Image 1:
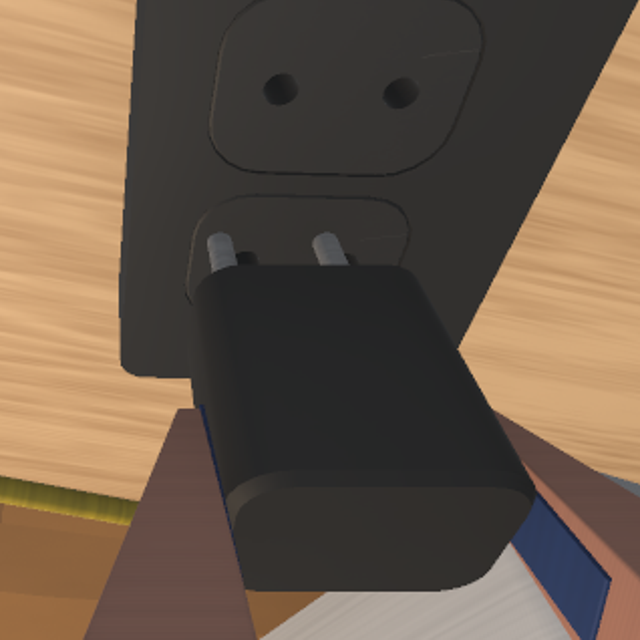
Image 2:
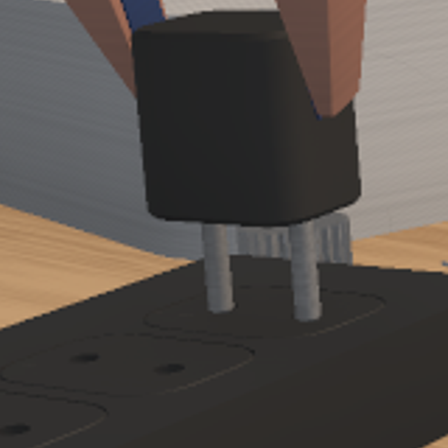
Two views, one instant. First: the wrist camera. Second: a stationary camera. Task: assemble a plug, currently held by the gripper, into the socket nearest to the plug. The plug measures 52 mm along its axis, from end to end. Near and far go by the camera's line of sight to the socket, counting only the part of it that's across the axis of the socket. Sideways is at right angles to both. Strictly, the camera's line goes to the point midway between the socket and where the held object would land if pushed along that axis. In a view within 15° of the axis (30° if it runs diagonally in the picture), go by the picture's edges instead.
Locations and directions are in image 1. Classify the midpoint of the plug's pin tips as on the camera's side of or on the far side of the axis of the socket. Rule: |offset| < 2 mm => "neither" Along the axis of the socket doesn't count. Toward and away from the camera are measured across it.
camera's side
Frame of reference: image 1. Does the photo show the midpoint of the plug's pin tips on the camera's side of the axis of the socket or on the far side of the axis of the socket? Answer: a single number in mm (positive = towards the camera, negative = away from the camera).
8.8
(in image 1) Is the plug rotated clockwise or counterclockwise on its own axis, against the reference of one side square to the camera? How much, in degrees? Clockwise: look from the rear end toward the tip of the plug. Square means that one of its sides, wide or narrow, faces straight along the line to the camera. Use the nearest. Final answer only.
21° clockwise
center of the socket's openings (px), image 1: (294, 263)
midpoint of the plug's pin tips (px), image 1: (271, 240)
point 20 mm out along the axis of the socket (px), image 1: (324, 349)
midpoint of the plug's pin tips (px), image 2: (264, 315)
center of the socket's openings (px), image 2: (263, 311)
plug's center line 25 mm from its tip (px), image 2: (251, 174)
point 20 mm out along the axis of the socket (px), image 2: (253, 200)
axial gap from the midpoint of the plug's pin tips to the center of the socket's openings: 1.4 mm
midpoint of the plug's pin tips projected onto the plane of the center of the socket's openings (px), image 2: (265, 323)
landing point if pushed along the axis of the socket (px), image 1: (269, 234)
